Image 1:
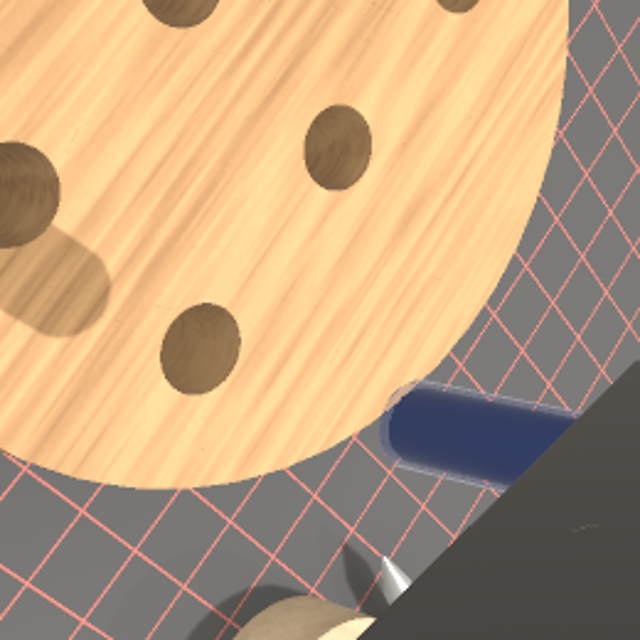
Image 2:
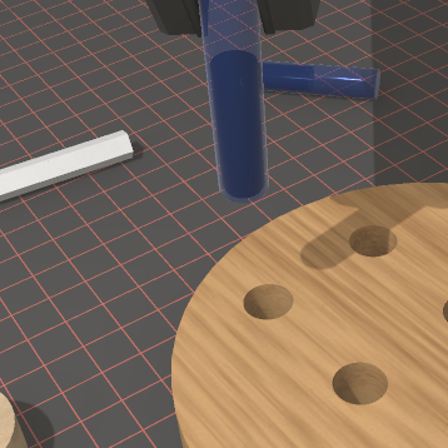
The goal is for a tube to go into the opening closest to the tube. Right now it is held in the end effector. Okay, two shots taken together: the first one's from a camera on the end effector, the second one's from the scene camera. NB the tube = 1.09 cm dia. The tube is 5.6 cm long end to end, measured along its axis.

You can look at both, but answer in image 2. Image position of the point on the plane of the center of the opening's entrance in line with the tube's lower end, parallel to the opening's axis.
(255, 304)
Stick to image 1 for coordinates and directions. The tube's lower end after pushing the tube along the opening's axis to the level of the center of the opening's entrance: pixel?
(210, 367)
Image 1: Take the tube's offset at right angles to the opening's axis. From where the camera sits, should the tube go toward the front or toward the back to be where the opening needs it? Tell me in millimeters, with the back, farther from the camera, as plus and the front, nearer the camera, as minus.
-2.3 mm
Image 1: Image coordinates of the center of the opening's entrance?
(201, 349)
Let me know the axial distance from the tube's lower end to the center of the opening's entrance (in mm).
35.8
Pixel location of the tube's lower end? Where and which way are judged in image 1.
(408, 422)
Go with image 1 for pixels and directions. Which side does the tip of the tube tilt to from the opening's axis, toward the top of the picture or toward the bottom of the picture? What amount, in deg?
2° down
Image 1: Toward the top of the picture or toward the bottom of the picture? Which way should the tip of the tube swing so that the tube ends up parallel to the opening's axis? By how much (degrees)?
2° up
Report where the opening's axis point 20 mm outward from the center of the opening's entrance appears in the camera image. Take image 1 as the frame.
(308, 378)
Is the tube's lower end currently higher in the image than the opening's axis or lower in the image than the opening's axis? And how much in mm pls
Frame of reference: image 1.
2.1 mm lower
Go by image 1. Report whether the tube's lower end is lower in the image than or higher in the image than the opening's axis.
Lower
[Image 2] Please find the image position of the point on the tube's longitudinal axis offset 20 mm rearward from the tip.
(237, 113)
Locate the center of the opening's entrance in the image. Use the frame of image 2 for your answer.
(268, 301)
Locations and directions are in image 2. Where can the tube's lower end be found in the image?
(244, 188)
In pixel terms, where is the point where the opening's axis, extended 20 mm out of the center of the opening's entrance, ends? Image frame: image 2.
(262, 240)
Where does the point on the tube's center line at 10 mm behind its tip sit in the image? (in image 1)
(472, 436)
